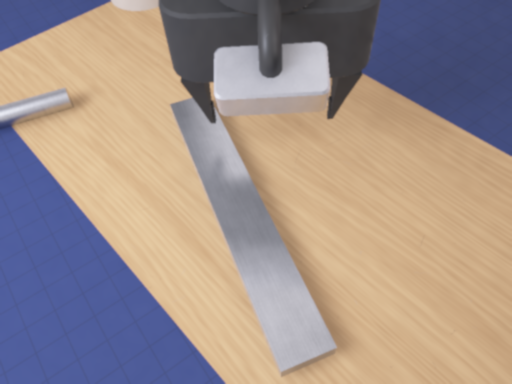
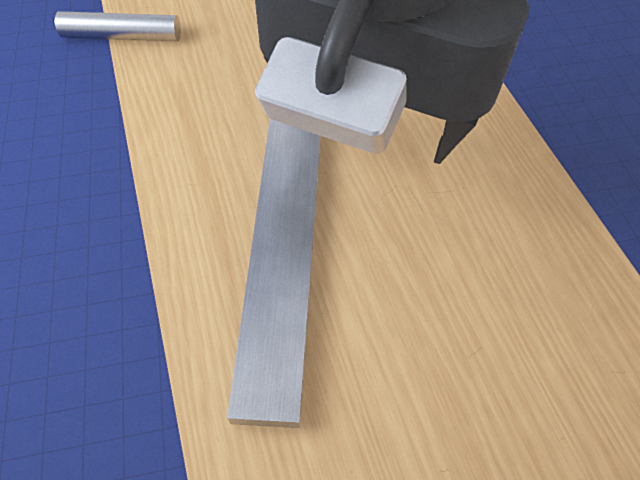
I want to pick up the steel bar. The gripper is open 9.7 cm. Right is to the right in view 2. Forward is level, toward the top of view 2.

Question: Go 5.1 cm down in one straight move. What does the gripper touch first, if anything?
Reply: The steel bar
